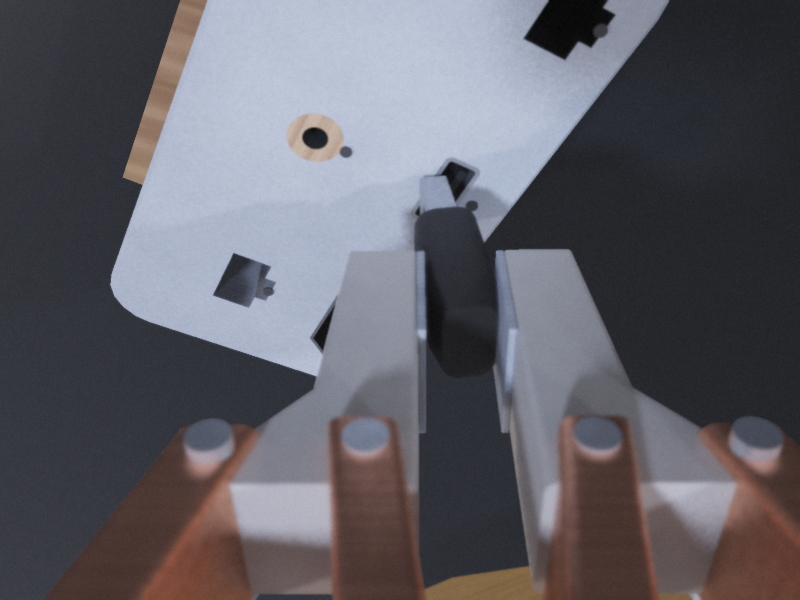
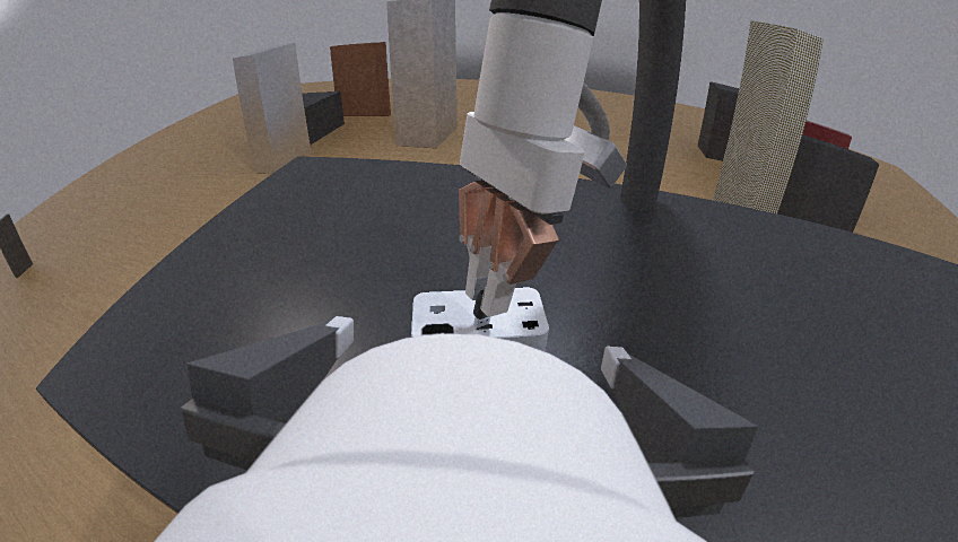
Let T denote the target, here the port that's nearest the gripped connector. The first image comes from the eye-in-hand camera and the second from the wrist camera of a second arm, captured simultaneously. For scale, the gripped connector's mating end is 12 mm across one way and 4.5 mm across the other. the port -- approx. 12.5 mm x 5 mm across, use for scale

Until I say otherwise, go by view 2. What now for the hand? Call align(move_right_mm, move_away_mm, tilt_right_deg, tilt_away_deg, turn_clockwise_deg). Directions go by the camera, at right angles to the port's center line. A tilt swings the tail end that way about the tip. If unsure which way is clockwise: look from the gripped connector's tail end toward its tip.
align(2.2, -0.8, -9, 3, 28)
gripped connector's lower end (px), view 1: (433, 207)
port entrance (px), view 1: (444, 193)
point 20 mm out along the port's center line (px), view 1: (447, 276)
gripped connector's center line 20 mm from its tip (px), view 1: (453, 281)
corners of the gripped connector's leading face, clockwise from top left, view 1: (419, 177), (446, 174), (446, 235), (419, 237)
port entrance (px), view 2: (484, 326)
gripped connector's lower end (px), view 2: (481, 324)
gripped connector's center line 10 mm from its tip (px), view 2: (483, 315)
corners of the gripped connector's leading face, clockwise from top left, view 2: (473, 324), (486, 319), (489, 323), (476, 328)
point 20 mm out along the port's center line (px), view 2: (484, 306)
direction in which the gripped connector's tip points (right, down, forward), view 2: [-0.15, 0.75, 0.64]
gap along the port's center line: 1.9 mm
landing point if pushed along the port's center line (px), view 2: (481, 326)
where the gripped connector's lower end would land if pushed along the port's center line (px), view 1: (432, 200)
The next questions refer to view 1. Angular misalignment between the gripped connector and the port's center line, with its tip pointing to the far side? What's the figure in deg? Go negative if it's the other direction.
5.0
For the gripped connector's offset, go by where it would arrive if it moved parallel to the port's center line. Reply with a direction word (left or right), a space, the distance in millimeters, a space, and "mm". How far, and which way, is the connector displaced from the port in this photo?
left 2.0 mm
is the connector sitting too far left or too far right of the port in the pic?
too far left
